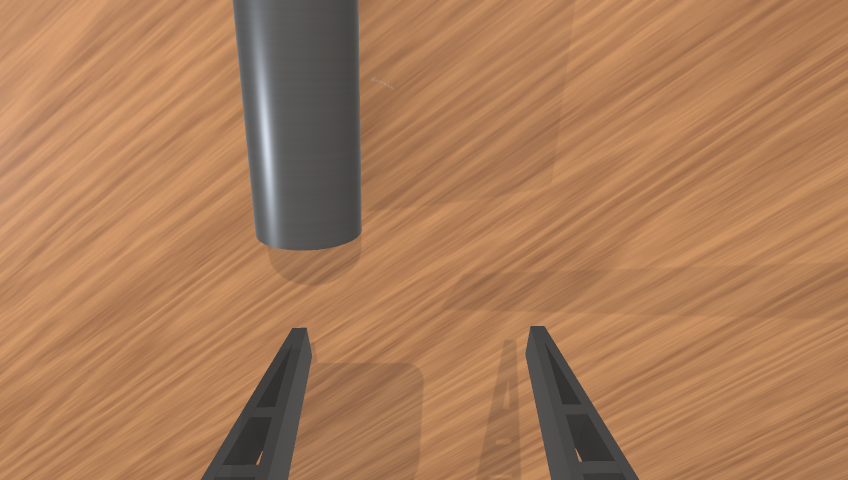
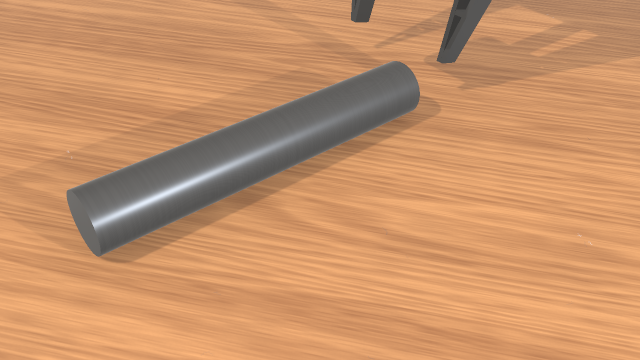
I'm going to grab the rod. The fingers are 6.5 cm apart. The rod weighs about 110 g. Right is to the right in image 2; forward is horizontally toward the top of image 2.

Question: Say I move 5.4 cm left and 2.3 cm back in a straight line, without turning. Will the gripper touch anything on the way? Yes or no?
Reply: Yes
